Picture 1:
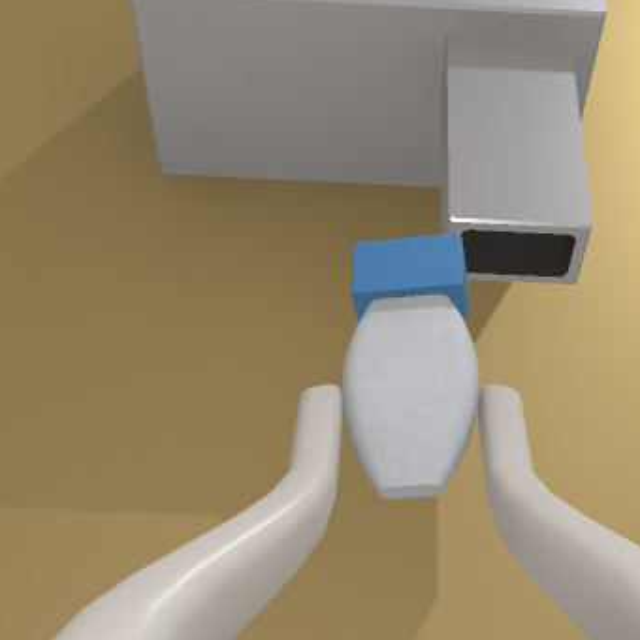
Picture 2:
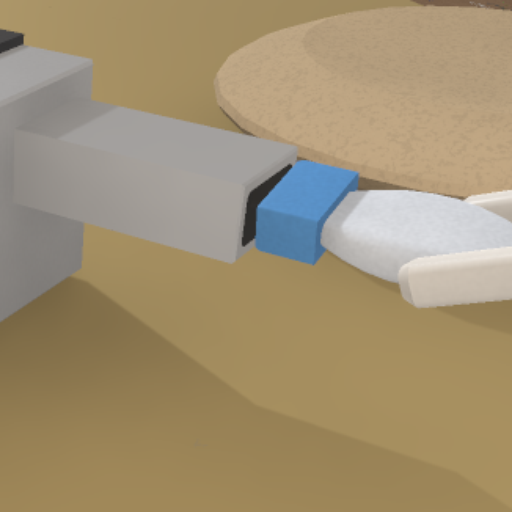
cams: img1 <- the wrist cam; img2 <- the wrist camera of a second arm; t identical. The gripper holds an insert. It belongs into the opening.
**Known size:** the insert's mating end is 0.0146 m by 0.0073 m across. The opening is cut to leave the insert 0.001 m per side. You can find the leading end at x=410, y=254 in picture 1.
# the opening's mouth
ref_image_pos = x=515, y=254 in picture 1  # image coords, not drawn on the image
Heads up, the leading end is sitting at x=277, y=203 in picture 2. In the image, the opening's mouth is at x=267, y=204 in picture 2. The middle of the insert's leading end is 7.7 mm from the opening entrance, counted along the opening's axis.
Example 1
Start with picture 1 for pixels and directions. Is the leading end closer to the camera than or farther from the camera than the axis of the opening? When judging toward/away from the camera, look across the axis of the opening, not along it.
closer
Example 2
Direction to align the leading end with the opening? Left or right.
right
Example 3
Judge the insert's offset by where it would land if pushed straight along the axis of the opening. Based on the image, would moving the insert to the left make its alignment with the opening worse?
Yes
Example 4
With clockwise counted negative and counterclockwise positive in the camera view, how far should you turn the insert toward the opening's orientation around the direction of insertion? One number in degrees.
-11°
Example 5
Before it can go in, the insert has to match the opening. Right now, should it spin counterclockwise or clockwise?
clockwise
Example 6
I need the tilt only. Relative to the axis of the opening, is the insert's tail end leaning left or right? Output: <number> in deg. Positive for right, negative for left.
+1
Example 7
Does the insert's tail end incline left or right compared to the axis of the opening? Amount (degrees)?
1° right
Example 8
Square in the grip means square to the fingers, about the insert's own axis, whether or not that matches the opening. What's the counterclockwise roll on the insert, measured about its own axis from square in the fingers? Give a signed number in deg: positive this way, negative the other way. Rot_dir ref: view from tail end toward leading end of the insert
+7
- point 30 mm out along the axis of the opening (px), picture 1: x=525, y=425
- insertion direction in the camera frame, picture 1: [0.01, -0.80, 0.59]
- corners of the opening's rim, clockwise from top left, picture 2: x=248, y=193, x=292, y=161, x=284, y=215, x=240, y=249
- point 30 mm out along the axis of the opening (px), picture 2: x=453, y=251
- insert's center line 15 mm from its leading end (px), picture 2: x=377, y=228
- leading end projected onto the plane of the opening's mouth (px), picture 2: x=228, y=191
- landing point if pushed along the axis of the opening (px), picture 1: x=411, y=213
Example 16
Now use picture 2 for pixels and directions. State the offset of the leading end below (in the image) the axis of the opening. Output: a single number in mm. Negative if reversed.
0
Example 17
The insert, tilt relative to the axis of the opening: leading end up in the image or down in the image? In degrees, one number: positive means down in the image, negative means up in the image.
0
